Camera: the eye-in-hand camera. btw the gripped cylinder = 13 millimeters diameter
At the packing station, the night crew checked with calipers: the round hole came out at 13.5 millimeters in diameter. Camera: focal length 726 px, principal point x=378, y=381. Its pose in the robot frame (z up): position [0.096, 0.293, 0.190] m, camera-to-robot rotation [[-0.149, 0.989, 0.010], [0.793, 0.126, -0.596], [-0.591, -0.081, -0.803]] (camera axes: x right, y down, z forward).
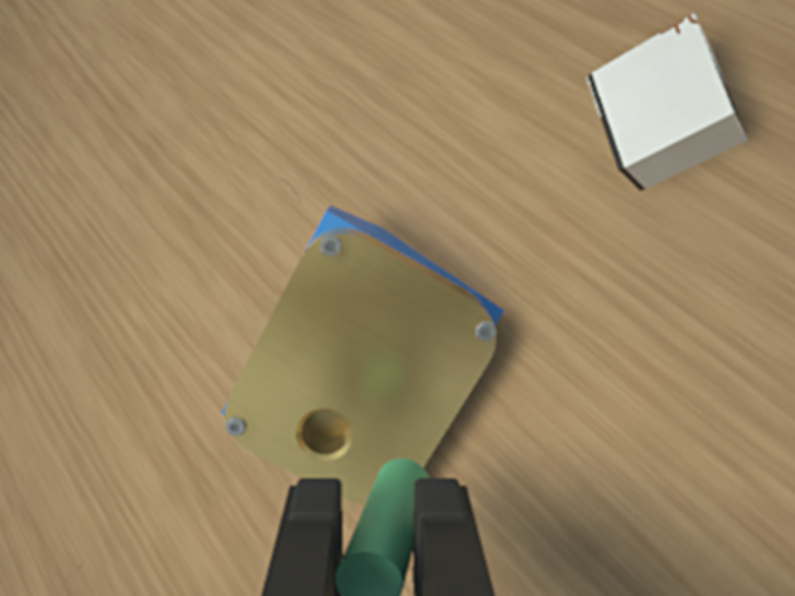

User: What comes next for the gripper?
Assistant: Swing the gripped cylinder's tail end 10 deg right, pivoting on its leading end. Shift the gripped cylinder 21 mm left and 2 mm away from the camera. Then push it straight in.
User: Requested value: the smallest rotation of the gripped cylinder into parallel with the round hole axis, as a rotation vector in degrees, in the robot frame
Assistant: [-10, 1, 3]
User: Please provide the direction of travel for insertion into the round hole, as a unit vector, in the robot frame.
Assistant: [-0.30, -0.61, -0.74]
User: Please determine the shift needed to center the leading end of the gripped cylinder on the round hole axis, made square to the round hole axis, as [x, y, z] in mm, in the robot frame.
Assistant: [3.6, -17.1, 12.6]
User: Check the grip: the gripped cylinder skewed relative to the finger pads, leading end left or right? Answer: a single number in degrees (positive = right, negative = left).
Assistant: +11
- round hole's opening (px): x=324, y=434
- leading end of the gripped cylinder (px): x=403, y=482
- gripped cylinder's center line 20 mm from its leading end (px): x=389, y=522
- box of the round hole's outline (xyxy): [300, 412, 347, 456]
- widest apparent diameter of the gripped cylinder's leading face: 53 px
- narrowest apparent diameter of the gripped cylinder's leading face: 47 px
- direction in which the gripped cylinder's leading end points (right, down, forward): [0.18, -0.31, 0.93]
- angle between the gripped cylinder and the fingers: 11 deg
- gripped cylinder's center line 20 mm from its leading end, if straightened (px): x=406, y=523
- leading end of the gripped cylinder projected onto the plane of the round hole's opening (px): x=399, y=433
